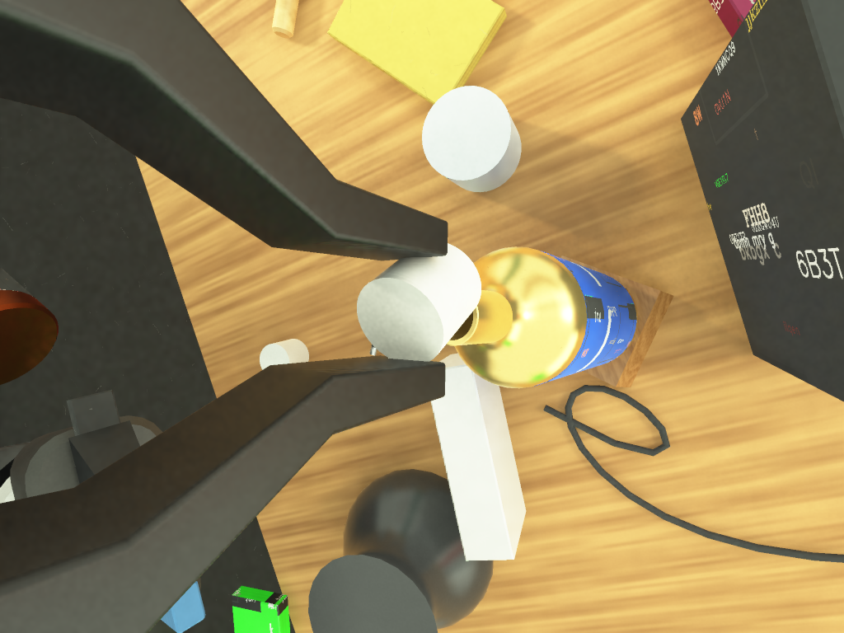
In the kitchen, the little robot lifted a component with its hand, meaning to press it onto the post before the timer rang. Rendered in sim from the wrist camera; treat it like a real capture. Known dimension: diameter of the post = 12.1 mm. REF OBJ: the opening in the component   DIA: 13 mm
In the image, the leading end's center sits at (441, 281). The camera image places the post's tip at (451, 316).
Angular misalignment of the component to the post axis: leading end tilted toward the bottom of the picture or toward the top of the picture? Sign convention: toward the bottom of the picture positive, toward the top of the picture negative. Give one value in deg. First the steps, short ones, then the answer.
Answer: Leading end at (441, 281)
10 mm back along its center line: (417, 304)
If it were straight, that would be at (411, 276)
The difference has a component of 27.4 px toward the bottom of the picture
At about 5.73 px/mm, that's 27.4 / 5.73 = 4.8 mm
Its rear end leans asin(4.8 / 10) = 29° that way, so its leading end points toward the top of the picture
Answer: -29

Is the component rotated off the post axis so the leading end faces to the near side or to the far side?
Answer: Far side

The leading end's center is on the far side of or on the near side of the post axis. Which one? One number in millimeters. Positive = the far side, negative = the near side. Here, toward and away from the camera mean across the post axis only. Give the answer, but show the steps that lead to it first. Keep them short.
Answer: Leading end at (441, 281), post at (451, 316)
Gap along the axis ≈ 5.8 mm
Pushed straight on, it lands at (456, 283)
Its miss has a component of 2.4 px to the near side
Scale that way ≈ 4.29 px/mm
Offset = 2.4 / 4.29 = 0.6 mm
Answer: -0.6
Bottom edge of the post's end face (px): (449, 345)
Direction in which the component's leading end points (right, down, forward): [0.45, -0.47, 0.76]
